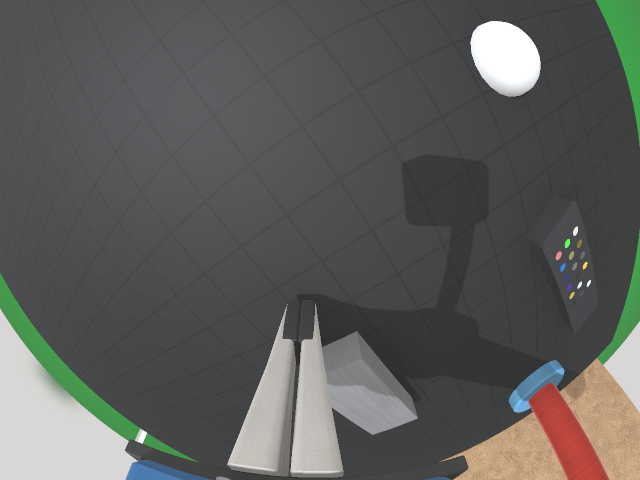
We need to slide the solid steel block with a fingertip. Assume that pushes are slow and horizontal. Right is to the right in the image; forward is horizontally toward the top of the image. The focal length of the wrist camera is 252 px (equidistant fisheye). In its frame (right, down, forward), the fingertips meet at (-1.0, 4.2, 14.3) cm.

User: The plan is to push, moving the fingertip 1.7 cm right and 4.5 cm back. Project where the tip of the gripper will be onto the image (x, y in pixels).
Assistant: (330, 361)

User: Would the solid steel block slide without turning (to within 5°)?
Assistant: Yes.
